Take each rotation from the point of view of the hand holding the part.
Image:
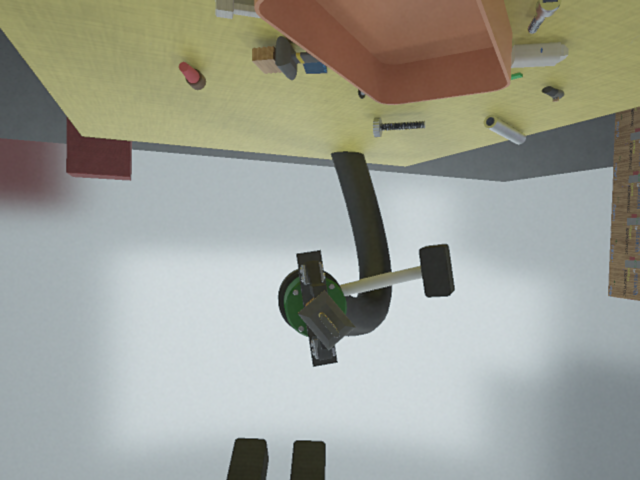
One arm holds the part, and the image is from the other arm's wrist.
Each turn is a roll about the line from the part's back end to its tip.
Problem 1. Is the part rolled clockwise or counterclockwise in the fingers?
Clockwise
